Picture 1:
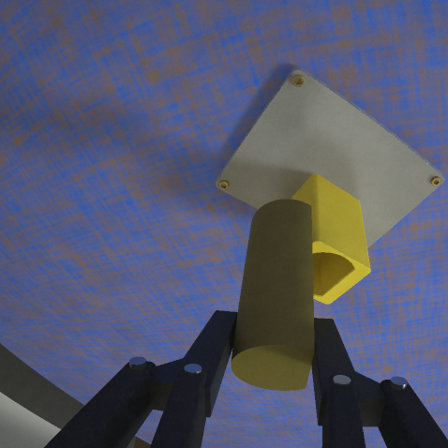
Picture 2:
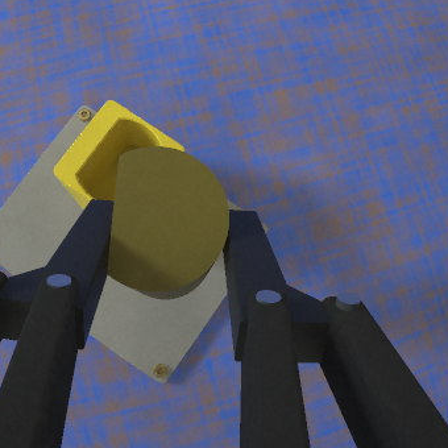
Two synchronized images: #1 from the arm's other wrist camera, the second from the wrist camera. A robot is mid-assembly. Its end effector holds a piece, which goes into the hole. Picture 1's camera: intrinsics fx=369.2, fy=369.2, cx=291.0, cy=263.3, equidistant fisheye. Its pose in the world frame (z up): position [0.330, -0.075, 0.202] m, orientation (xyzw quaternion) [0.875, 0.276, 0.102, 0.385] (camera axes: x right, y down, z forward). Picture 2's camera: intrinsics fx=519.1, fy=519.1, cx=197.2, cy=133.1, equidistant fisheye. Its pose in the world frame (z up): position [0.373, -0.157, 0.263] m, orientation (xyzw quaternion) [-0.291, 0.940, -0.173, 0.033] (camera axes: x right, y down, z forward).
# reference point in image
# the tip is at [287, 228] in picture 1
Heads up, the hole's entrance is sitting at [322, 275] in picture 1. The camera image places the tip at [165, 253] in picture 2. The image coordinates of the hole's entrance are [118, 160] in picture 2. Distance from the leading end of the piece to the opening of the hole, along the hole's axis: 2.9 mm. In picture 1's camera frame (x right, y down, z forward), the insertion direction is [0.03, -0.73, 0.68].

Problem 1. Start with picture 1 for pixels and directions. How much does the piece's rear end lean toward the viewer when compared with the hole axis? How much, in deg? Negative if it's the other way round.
0
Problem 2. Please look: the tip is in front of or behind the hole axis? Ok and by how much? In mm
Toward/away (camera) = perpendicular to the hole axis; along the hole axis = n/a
in front, 37 mm
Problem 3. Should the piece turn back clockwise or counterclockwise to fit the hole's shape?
clockwise
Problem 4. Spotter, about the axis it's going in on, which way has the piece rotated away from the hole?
Counterclockwise
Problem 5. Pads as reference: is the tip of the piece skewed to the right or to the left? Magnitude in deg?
left, 1°
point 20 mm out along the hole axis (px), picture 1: [323, 305]
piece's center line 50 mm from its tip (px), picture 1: [283, 315]
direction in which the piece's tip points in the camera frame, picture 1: [0.02, -0.72, 0.69]
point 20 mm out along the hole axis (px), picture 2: [112, 144]
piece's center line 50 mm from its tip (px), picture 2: [159, 232]
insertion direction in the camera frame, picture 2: [-0.04, 0.34, 0.94]
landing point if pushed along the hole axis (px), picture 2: [165, 254]
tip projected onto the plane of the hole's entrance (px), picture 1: [287, 224]
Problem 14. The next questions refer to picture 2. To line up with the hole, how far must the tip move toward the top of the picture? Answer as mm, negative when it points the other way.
37
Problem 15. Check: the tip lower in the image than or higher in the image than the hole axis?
lower
